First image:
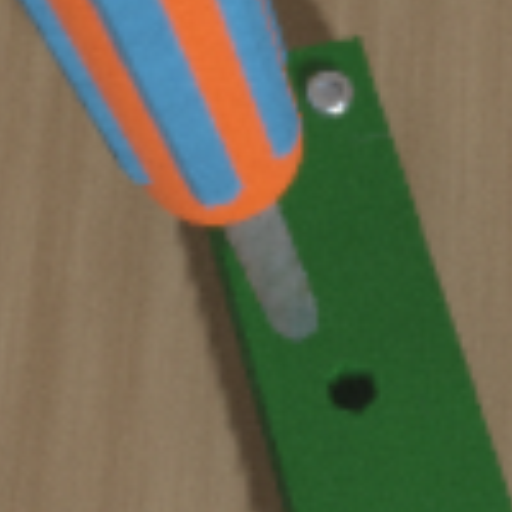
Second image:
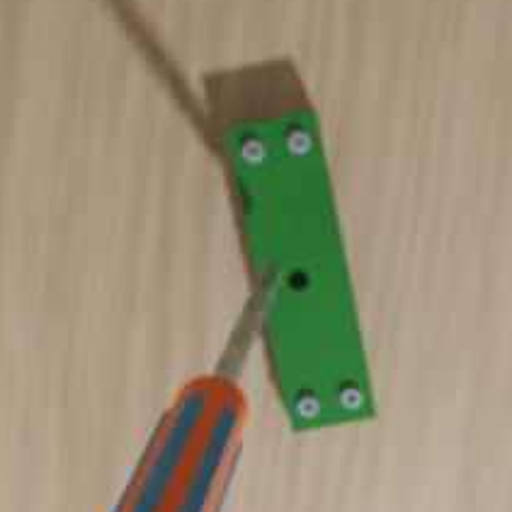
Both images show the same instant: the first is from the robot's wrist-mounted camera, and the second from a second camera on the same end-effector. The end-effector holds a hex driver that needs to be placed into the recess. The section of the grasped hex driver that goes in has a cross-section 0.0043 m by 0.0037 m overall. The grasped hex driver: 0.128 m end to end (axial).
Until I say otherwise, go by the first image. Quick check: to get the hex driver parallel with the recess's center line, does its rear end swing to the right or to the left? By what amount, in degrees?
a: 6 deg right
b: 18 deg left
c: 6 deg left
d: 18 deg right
a
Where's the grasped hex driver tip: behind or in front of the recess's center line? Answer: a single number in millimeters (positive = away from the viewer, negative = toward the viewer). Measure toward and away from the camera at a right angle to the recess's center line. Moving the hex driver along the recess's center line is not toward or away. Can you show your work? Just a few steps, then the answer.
Tip at (295, 317), recess at (351, 387)
Gap along the axis ≈ 7.5 mm
Pushed straight in, it lands at (290, 350)
Its miss has a component of 22.2 px away from the viewer
Scale that way ≈ 10.77 px/mm
Offset = 22.2 / 10.77 = 2.1 mm
So: 2.1
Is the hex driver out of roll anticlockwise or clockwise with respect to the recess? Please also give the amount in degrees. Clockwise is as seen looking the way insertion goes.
12 deg clockwise
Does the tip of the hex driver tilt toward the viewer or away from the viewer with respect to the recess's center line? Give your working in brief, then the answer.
Tip at (295, 317)
50 mm back along its center line: (231, 173)
If it were straight, that would be at (341, 42)
The difference has a component of 141.1 px toward the viewer
At about 13.09 px/mm, that's 141.1 / 13.09 = 10.8 mm
Its rear end leans asin(10.8 / 50) = 12° that way, so its tip points away from the viewer
So: away
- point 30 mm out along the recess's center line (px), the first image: (383, 249)
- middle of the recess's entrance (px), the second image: (298, 280)
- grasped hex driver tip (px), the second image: (272, 269)
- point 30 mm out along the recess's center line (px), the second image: (302, 311)
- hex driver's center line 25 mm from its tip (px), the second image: (250, 319)
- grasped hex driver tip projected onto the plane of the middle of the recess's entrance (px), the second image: (272, 263)
